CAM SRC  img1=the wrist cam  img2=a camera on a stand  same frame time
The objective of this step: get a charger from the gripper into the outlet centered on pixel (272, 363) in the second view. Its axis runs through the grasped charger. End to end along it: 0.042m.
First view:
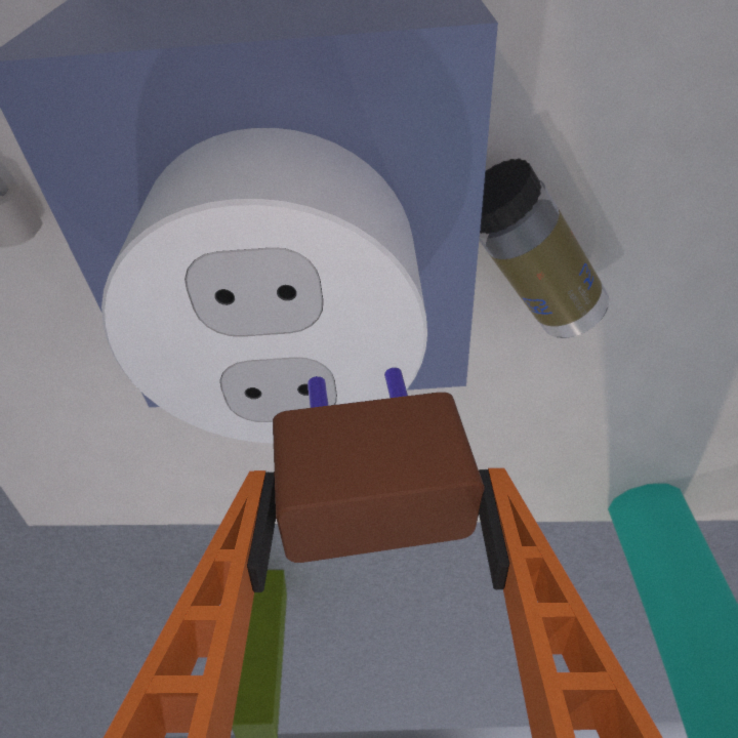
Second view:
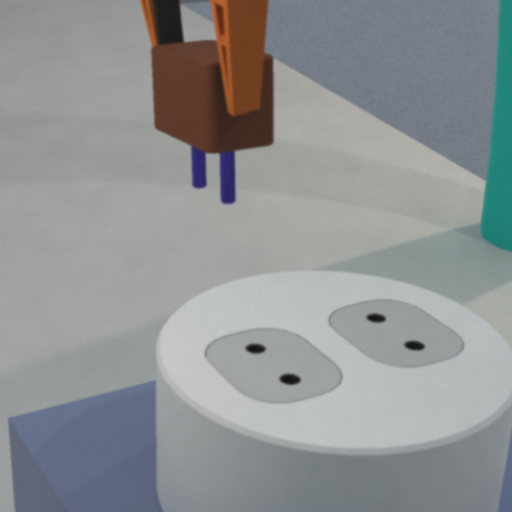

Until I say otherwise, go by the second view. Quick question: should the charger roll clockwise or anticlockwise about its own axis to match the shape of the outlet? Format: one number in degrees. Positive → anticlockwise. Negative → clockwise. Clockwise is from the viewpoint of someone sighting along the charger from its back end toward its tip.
2.4

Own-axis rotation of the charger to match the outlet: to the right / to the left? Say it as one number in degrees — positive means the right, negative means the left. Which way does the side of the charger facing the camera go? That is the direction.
2.4

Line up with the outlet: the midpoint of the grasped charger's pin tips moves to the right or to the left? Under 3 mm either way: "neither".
right

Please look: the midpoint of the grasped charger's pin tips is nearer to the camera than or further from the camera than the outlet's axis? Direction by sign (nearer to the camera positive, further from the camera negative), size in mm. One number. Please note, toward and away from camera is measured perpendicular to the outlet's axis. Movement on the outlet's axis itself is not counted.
-24

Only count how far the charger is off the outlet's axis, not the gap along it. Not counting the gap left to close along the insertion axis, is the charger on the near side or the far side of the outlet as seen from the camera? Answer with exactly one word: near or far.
far

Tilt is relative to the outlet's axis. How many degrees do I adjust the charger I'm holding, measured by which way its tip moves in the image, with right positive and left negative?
-2.8°

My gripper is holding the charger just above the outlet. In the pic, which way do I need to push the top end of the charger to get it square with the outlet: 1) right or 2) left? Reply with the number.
1

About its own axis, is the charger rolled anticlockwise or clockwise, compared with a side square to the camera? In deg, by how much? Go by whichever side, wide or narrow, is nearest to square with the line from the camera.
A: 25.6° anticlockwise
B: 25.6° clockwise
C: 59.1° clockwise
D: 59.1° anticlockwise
A

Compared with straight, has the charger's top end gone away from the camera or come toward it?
Away

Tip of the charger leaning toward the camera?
Yes
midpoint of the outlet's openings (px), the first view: (255, 295)
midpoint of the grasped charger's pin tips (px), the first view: (354, 376)
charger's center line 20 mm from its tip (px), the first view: (366, 440)
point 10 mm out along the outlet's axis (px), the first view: (252, 315)
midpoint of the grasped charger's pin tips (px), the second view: (213, 194)
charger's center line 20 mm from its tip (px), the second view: (211, 127)
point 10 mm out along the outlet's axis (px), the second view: (274, 333)
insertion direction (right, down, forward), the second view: [0.00, 0.90, 0.44]
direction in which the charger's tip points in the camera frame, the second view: [0.04, 0.94, 0.35]
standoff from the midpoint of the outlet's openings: 42 mm
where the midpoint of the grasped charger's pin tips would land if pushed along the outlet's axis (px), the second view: (210, 321)
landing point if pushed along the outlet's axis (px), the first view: (352, 277)

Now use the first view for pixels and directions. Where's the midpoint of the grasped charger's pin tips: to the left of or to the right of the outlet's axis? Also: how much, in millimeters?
28 mm right

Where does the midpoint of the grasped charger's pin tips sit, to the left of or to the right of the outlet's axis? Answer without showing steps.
right
